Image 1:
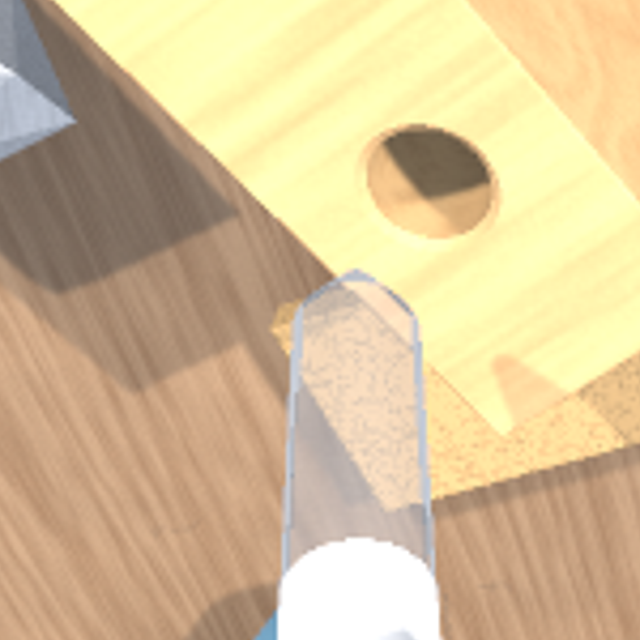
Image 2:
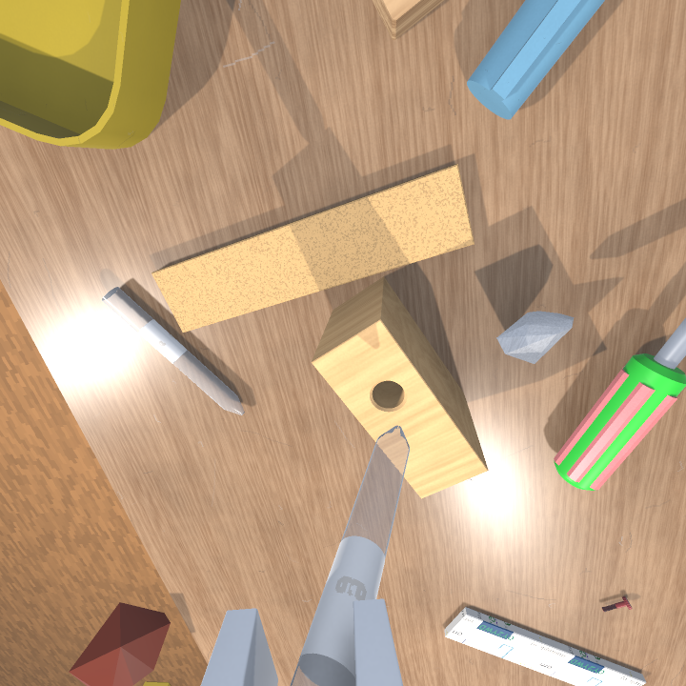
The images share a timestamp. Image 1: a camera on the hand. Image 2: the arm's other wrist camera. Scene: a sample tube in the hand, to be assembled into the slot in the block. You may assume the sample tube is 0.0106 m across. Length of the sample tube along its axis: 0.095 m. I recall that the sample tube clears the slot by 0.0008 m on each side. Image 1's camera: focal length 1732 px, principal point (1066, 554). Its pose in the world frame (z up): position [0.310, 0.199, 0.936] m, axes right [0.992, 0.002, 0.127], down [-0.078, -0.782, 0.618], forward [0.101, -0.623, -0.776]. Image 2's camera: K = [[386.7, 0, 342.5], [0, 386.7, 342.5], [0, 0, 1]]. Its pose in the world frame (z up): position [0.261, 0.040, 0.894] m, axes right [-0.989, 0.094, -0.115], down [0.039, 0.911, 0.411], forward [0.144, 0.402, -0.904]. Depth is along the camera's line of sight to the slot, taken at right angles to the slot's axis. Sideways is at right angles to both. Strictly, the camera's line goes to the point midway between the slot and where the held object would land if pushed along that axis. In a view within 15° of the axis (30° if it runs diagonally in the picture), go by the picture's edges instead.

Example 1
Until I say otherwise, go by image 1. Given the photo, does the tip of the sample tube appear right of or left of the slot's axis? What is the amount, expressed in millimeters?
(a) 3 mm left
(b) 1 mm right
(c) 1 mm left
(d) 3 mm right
a
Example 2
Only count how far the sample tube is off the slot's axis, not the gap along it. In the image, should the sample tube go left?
No
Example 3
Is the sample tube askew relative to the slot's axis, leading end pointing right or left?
Left
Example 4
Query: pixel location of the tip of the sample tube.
(356, 281)
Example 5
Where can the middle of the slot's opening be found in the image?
(428, 189)
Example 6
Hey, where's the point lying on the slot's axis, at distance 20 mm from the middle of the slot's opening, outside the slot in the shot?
(394, 287)
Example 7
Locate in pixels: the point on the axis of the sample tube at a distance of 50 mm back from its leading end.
(359, 620)
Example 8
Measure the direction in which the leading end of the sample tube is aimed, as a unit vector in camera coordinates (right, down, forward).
[-0.31, -0.60, 0.74]
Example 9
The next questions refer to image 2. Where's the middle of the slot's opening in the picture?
(388, 396)
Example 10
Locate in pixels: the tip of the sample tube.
(397, 428)
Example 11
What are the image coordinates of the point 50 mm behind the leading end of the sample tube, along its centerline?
(358, 563)
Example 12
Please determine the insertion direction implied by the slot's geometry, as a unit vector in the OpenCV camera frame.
[0.12, -0.41, 0.90]
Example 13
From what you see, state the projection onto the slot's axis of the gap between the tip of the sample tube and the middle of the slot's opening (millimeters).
19 mm
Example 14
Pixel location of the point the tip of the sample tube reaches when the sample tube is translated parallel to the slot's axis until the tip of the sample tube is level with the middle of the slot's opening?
(397, 397)
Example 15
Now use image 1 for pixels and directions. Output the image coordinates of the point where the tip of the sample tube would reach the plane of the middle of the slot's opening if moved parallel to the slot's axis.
(393, 186)
